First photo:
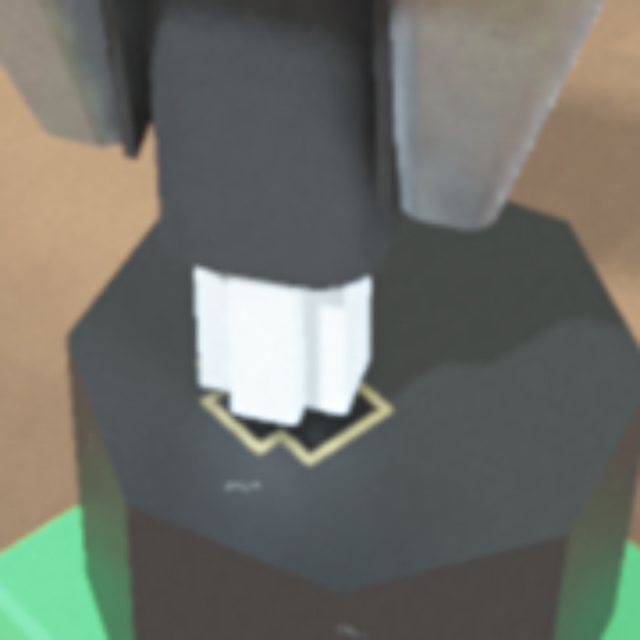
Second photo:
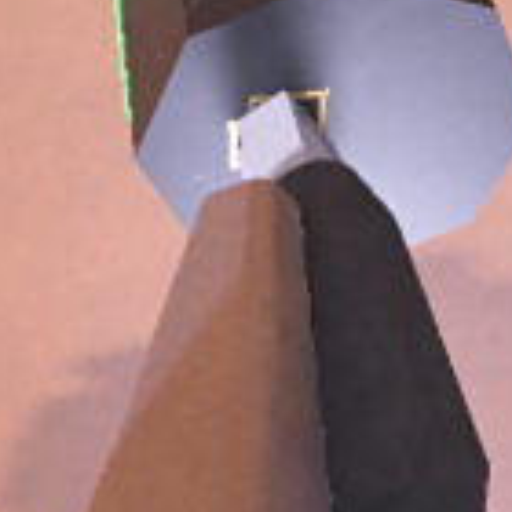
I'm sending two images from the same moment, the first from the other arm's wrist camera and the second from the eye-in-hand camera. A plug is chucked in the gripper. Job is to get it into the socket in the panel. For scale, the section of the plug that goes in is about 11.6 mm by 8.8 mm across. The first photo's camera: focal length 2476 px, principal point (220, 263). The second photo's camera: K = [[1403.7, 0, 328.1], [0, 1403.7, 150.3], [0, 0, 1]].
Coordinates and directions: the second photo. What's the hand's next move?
Tilt the plug's back end 3 deg left and 5 deg farther from the camera, pivoting on its tip. Turn it 33 deg clockwise, as seen from its back end. Shift the plug 1.0 mm farther from the camera. Then slide it straight in.
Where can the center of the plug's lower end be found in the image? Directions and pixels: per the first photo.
(285, 373)
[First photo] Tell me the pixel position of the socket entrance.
(293, 386)
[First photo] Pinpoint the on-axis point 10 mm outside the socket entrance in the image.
(295, 298)
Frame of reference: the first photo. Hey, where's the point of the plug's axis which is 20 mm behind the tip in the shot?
(281, 171)
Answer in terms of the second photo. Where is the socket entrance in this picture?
(287, 139)
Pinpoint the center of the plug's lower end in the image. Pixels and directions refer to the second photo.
(288, 136)
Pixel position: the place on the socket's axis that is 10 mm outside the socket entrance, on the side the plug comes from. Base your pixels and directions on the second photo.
(301, 202)
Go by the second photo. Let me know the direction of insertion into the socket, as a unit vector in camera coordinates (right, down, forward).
[-0.17, -0.68, 0.71]
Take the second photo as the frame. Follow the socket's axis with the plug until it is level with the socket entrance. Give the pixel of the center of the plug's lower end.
(287, 132)
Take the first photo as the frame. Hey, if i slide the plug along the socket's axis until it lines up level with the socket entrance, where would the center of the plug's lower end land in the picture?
(285, 379)
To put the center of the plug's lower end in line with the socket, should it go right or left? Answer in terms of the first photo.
Right
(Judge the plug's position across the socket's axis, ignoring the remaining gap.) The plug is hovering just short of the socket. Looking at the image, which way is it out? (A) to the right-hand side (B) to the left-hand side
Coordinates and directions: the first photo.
B
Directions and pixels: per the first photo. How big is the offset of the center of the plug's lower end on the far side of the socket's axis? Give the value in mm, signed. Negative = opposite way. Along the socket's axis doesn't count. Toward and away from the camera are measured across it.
0.8
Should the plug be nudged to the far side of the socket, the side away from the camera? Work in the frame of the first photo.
No
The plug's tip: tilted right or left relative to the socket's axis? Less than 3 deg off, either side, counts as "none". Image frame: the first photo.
none
